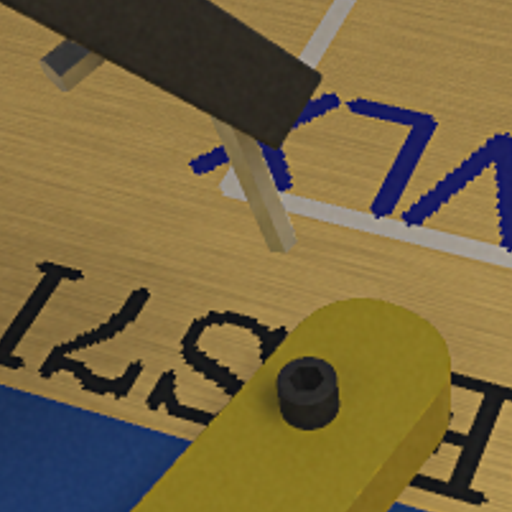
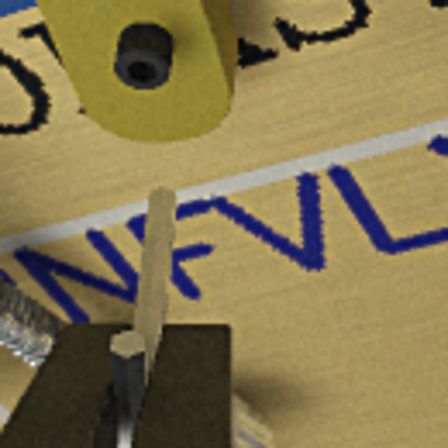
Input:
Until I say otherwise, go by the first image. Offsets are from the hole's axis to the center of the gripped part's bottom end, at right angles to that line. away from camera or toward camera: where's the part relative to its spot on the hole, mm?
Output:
away from camera, 5.5 mm
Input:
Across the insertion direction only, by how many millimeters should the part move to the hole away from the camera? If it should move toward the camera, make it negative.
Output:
-5.5 mm
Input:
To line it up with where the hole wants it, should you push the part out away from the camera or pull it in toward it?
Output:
Pull in
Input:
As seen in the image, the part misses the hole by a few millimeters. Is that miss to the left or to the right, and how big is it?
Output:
To the left, 0.9 mm
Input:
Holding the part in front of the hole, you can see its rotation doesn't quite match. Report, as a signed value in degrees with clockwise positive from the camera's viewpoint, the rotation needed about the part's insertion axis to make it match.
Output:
-12 degrees
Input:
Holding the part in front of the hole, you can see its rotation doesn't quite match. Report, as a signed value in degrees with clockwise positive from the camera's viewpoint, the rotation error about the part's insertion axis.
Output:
+12 degrees
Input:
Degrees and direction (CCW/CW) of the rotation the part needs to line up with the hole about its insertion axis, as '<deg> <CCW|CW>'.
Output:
12 CCW
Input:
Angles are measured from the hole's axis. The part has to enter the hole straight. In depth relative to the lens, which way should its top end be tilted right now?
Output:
Away from the lens
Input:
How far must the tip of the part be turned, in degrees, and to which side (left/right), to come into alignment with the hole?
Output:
10 degrees, left
